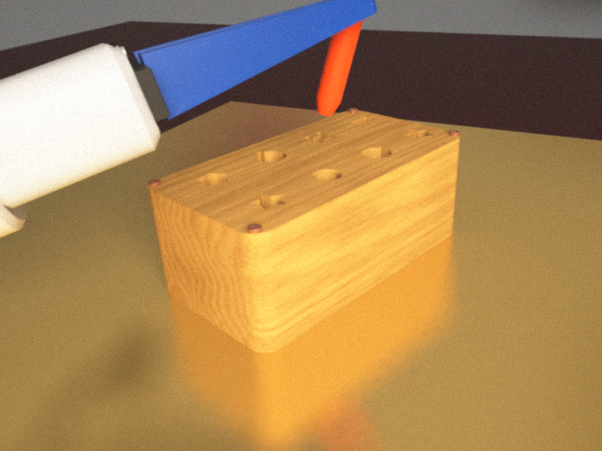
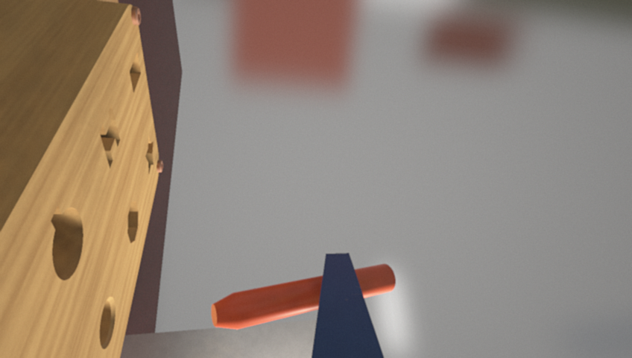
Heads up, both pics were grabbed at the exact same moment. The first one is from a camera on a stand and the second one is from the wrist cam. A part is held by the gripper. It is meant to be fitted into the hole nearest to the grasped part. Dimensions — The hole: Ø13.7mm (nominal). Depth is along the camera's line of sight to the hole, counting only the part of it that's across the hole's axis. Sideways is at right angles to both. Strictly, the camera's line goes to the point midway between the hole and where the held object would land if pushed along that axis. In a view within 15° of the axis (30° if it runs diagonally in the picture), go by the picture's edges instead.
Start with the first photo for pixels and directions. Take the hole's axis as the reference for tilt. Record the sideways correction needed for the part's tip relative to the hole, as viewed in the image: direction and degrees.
Right, 16°
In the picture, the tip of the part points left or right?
left
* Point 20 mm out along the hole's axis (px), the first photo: [326, 138]
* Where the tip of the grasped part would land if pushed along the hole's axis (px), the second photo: [107, 323]
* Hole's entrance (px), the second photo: [108, 322]
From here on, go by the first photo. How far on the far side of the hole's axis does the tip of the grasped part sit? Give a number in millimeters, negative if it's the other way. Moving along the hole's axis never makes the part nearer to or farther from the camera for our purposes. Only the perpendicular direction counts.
-0.1
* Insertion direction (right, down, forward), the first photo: [0.05, 0.89, 0.46]
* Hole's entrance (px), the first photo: [327, 174]
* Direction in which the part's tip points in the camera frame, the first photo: [-0.24, 0.88, 0.41]
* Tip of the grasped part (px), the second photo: [213, 315]
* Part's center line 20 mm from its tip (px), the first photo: [335, 74]
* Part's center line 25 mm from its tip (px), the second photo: [279, 300]
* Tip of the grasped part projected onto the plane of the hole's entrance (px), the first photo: [326, 174]
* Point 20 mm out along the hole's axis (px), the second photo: [173, 317]
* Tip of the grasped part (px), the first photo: [324, 113]
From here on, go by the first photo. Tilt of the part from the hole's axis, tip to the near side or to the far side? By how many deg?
3° to the near side
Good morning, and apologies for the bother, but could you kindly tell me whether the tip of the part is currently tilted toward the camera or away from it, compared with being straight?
Toward
